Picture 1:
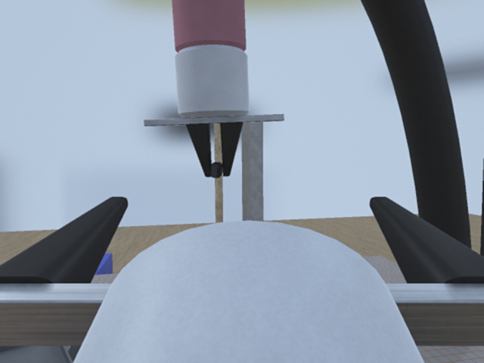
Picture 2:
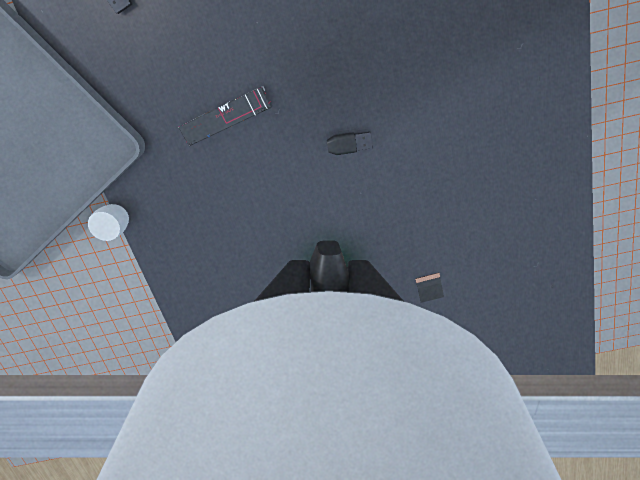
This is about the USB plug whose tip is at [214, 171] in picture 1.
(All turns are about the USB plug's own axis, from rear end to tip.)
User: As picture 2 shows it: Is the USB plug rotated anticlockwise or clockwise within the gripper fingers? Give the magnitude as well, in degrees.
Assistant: anticlockwise, 8°

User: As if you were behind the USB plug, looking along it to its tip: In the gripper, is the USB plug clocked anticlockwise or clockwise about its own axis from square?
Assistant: anticlockwise
